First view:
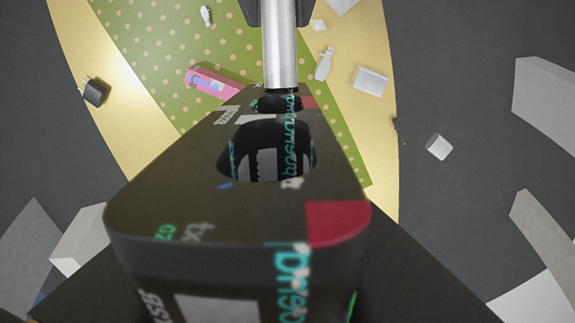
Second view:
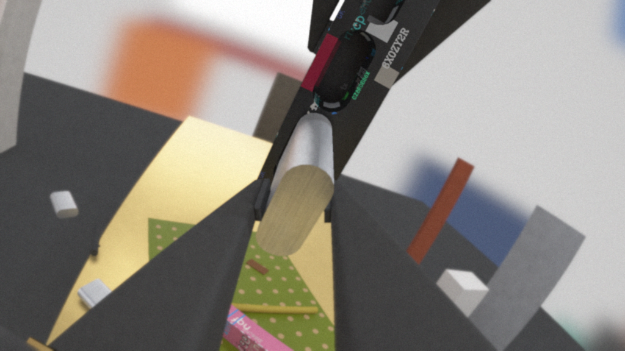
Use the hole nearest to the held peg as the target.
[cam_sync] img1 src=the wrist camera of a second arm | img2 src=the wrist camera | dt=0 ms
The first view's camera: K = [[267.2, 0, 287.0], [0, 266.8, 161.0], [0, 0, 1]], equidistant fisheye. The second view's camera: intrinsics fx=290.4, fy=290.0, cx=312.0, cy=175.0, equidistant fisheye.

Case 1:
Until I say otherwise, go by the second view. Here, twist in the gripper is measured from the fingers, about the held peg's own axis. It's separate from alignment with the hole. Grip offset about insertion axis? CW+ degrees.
+25°

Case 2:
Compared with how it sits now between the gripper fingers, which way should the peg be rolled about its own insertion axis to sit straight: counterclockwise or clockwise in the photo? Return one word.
counterclockwise

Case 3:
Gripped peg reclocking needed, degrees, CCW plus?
+25°

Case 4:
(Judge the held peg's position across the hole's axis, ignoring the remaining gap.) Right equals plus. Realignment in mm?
-1 mm

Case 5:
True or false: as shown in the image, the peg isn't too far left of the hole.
True

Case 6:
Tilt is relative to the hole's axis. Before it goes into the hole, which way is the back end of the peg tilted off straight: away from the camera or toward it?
The back end is tilted 3° away from the camera.

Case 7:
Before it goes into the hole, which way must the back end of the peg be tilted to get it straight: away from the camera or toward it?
The back end must be tilted 3° toward the camera.

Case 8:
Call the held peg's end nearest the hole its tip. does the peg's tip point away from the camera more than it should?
no

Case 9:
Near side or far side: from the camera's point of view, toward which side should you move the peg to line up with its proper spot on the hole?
Far side
